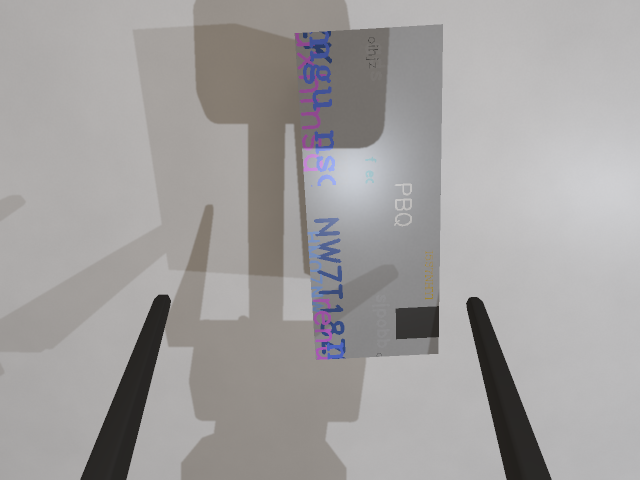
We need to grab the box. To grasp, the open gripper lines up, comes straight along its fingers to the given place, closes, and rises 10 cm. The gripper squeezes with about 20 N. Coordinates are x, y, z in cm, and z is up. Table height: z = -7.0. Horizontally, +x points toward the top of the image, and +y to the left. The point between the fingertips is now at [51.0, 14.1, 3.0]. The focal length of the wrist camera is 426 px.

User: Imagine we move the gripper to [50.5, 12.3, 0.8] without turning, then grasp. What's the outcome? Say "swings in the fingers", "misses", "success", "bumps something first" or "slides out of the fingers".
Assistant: success

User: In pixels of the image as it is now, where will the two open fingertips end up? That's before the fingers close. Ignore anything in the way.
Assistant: [249, 287] and [498, 290]

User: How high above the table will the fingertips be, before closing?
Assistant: 7.8 cm
